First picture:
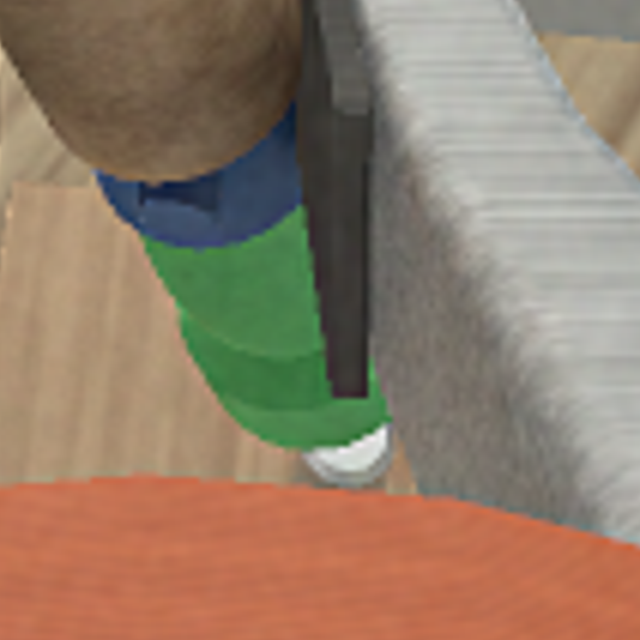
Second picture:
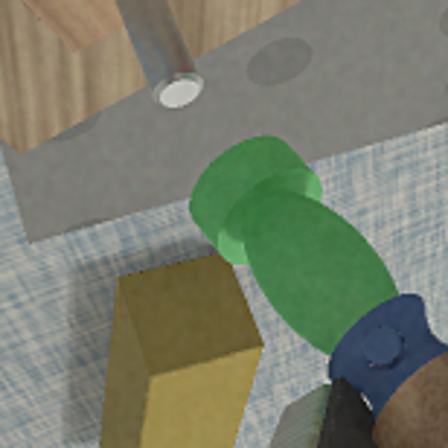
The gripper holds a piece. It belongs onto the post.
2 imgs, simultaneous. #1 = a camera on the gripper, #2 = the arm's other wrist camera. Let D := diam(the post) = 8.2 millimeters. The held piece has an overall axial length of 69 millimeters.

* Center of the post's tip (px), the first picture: [348, 431]
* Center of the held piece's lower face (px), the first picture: [317, 332]
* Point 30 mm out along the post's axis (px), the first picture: [374, 279]
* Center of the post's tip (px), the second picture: [179, 93]
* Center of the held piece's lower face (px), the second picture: [241, 182]
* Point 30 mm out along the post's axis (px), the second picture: [242, 245]
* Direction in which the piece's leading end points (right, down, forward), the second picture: [-0.62, -0.59, 0.51]
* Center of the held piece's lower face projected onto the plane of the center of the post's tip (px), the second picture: [197, 81]
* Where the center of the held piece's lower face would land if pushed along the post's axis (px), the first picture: [303, 433]

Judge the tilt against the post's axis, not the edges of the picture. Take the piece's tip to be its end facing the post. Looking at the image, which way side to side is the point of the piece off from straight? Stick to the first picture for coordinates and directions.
Right

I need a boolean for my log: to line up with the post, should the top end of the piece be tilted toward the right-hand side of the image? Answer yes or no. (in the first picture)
yes

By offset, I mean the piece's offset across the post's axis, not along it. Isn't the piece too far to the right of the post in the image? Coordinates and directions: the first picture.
No

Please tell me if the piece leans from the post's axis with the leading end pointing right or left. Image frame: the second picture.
Left

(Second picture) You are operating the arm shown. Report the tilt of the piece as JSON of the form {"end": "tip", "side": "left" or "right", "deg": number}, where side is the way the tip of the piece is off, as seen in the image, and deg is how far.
{"end": "tip", "side": "left", "deg": 14.1}

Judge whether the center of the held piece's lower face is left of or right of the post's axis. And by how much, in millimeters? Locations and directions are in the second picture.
3 mm right

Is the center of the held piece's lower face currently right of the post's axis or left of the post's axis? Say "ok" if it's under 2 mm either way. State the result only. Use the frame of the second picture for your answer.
Right
